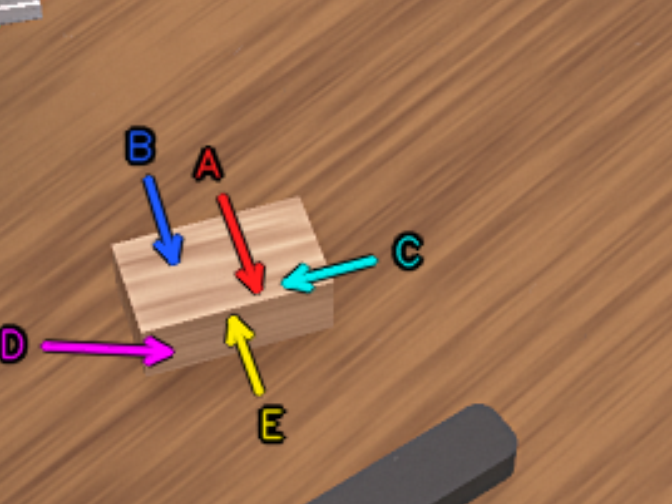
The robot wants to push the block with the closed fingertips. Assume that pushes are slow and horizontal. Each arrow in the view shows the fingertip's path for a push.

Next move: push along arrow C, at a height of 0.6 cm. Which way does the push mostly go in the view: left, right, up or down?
left

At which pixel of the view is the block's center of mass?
(223, 286)

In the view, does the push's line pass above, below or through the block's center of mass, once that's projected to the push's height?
Through it

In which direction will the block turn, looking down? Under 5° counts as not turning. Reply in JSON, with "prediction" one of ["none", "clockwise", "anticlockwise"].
{"prediction": "none"}
